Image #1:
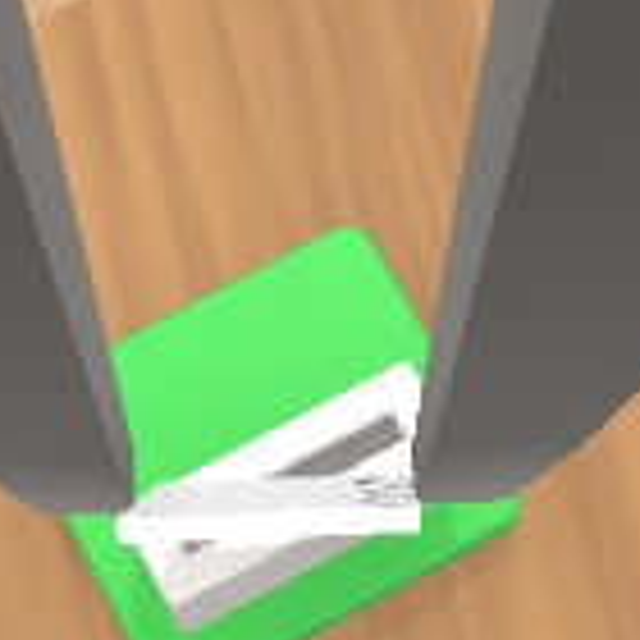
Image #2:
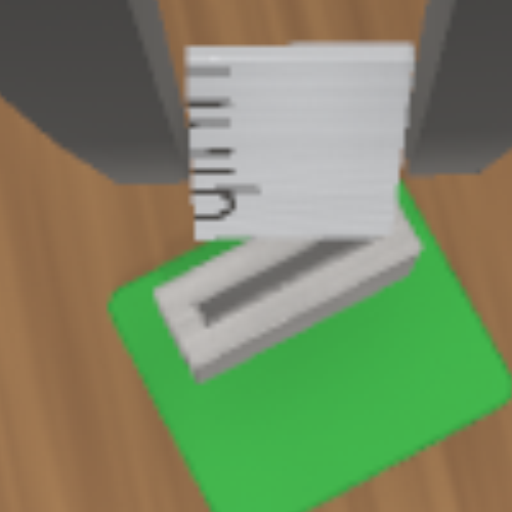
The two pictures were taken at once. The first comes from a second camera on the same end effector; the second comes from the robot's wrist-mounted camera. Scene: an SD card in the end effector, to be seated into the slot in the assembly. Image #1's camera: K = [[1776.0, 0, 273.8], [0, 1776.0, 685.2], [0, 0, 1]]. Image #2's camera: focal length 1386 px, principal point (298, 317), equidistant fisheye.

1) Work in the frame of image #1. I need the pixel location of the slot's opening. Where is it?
(290, 481)
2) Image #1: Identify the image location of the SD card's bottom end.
(283, 489)
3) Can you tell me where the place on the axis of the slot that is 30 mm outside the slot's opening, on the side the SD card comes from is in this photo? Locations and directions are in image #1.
(278, 377)
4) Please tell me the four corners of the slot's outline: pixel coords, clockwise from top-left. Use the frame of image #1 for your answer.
(174, 526), (391, 411), (405, 436), (188, 550)
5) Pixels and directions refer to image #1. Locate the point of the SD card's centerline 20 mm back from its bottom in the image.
(274, 509)
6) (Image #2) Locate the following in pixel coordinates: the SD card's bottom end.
(293, 232)
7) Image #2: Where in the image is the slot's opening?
(288, 268)
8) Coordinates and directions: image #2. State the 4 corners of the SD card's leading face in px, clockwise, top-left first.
(195, 226), (389, 223), (390, 237), (195, 240)
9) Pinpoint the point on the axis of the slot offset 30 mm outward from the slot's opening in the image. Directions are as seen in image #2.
(293, 203)
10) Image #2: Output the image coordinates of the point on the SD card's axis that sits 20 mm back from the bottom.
(297, 125)
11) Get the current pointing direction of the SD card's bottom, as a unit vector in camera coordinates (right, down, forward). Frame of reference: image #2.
[-0.03, 0.55, 0.84]
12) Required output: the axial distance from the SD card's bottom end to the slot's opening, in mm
7.1
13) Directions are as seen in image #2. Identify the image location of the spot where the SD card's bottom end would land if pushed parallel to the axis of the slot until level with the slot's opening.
(291, 246)
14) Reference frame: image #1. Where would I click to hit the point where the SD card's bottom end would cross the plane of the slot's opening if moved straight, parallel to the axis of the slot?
(286, 509)
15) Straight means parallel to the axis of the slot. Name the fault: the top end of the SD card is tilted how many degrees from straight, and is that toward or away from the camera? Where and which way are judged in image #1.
21 degrees toward the camera
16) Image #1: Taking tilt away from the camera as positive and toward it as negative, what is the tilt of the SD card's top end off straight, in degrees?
-21°
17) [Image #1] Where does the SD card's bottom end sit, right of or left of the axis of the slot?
left
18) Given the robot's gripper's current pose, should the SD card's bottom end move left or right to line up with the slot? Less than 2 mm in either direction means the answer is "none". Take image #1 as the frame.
none
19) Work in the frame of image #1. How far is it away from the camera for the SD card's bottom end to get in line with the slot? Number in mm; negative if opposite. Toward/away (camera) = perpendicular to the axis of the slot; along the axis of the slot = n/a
+2.9
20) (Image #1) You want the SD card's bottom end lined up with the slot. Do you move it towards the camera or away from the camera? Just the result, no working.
away
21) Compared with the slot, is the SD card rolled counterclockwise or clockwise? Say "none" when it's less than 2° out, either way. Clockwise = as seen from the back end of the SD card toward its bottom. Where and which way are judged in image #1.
clockwise
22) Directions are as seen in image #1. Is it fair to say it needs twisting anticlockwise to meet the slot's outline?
Yes
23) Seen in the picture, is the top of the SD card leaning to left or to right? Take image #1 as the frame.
left
